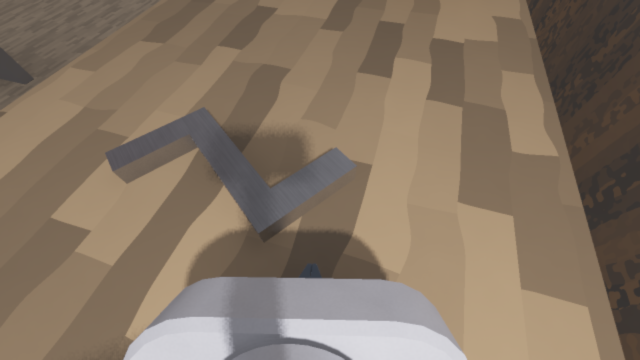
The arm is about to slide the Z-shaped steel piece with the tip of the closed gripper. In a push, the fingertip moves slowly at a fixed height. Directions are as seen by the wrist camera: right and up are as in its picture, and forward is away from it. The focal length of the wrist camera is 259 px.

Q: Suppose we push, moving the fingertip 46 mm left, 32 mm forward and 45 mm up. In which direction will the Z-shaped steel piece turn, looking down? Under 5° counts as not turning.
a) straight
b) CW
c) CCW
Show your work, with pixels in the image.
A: The push goes from (312, 266) to (251, 192).
In the image, it goes mostly up.
The center of mass is at (230, 165).
The push's line passes through the center of mass.
Pushing up, through the center of mass, slides it with almost no turn.
Answer: a
